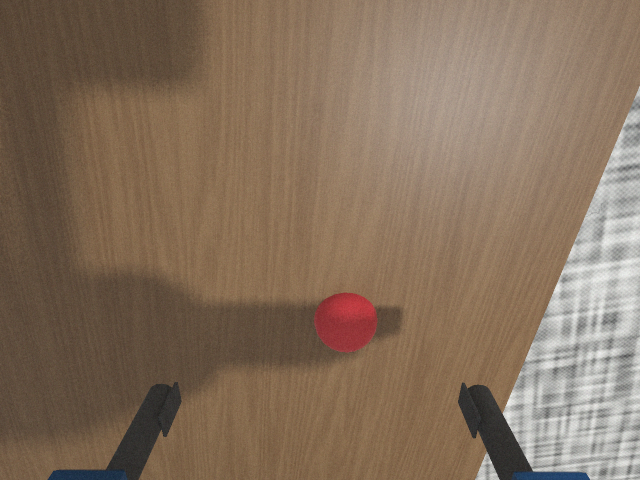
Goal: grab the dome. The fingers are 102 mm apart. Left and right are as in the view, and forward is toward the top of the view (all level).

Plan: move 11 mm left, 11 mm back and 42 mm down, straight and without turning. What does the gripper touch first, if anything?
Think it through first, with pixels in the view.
Path of the gripper's tip: (319, 391) to (297, 341)
Height above the table: 57 mm to 15 mm
Nothing is in the way.
Answer: Nothing

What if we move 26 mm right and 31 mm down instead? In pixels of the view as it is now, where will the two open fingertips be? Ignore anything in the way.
(262, 337) and (494, 338)

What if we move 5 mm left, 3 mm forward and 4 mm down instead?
(170, 377) and (444, 378)

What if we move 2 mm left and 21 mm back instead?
(183, 430) and (446, 431)

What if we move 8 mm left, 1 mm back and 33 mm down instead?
(189, 335) and (416, 336)

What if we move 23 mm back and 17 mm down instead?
(201, 400) and (438, 401)

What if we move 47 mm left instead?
(51, 390) and (329, 391)

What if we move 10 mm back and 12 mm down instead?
(194, 387) and (445, 387)
